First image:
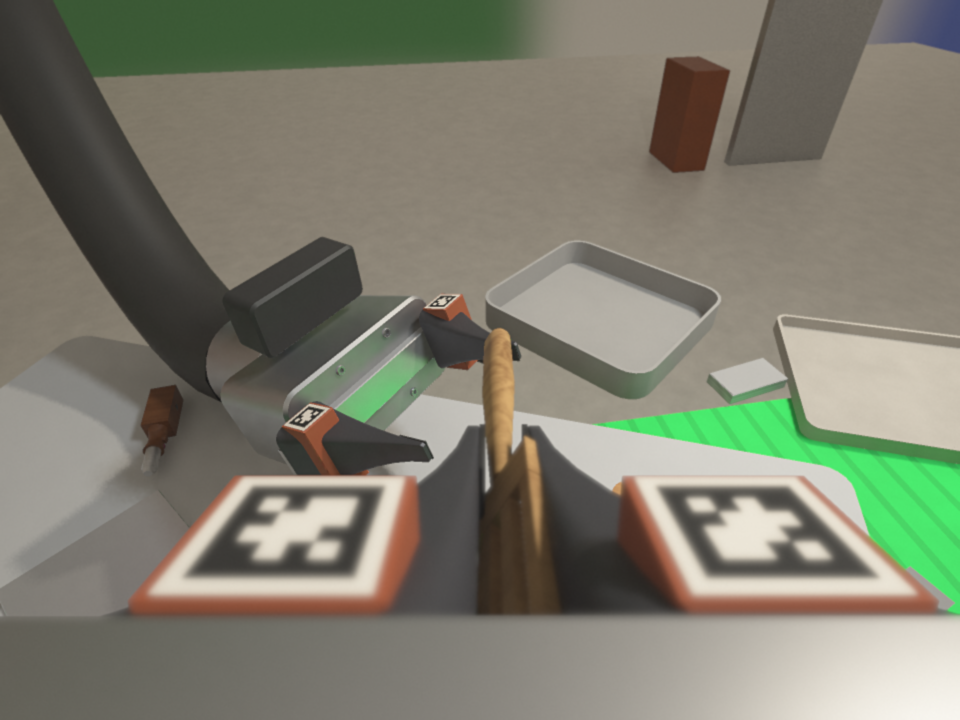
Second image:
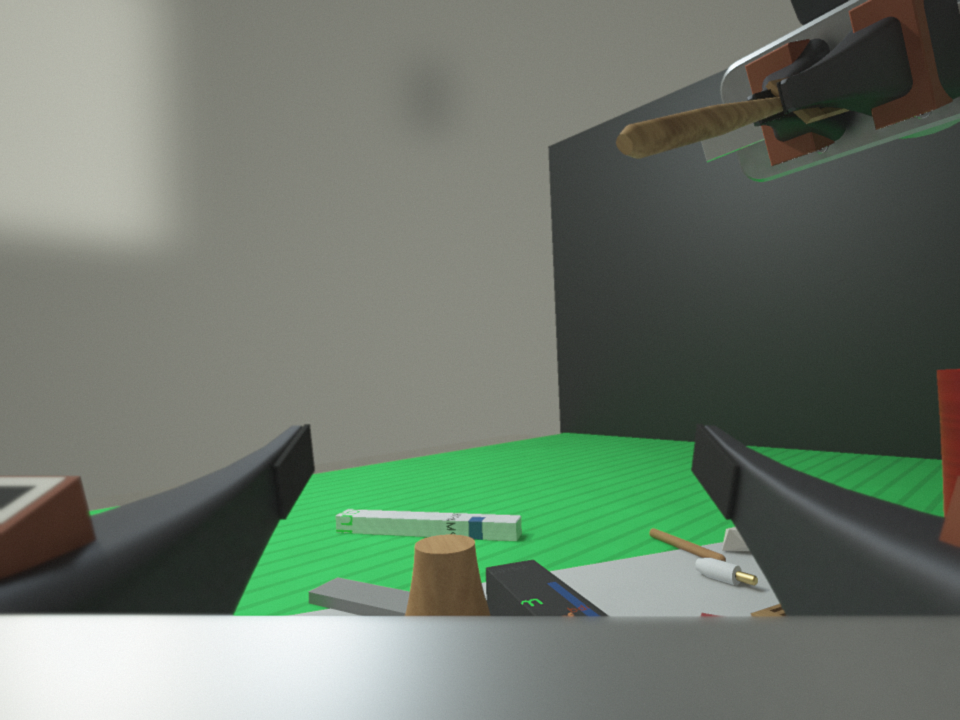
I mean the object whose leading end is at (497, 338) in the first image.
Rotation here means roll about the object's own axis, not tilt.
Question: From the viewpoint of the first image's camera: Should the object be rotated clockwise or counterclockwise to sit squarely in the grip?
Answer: counterclockwise

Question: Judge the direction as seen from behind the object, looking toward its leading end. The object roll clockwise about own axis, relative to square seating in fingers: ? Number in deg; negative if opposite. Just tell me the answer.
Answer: 30

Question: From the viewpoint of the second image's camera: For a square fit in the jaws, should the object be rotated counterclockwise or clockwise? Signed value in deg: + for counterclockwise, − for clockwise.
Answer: -30
